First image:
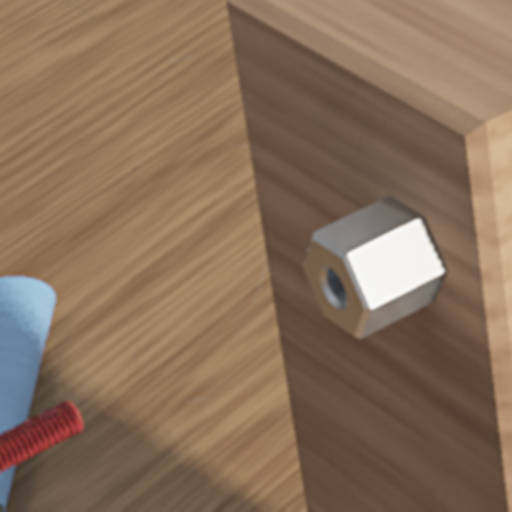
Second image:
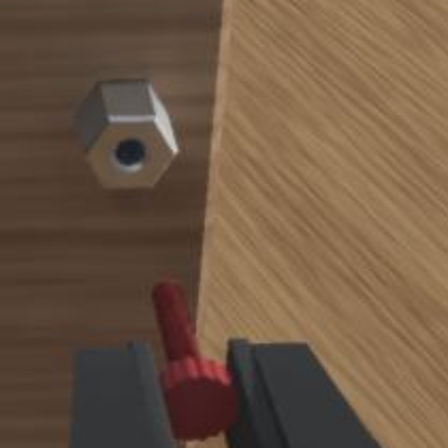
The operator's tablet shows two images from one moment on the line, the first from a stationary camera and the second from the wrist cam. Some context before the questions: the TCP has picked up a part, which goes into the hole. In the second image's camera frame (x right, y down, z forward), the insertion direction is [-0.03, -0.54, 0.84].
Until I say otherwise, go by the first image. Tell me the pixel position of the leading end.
(73, 416)

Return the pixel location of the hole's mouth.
(333, 287)

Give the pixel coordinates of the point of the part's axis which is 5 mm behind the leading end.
(20, 443)

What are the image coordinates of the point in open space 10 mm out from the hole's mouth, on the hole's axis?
(236, 335)

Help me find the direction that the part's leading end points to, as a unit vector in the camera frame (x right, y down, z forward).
[0.74, -0.36, 0.56]

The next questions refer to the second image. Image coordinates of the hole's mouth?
(130, 154)

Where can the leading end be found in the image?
(166, 292)

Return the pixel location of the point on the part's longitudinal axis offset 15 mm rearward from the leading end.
(192, 389)

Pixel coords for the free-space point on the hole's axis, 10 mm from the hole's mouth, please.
(143, 204)

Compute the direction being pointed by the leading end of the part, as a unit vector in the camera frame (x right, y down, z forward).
[-0.04, -0.54, 0.84]

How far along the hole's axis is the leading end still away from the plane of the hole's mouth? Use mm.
25.9 mm

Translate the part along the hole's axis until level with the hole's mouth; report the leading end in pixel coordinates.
(130, 153)

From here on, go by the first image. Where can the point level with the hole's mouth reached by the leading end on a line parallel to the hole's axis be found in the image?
(333, 286)

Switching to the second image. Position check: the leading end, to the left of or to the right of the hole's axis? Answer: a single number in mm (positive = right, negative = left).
0.0

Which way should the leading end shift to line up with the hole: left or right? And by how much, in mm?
0.0 mm

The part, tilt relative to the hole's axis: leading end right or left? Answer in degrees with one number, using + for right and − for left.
0

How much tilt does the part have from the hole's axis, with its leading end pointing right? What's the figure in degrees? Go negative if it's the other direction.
0
